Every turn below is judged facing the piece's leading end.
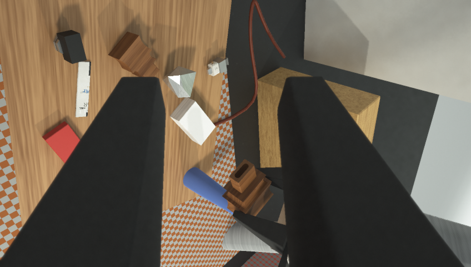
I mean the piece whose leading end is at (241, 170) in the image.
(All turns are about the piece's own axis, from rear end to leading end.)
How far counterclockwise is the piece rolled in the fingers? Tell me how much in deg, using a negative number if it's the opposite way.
-16
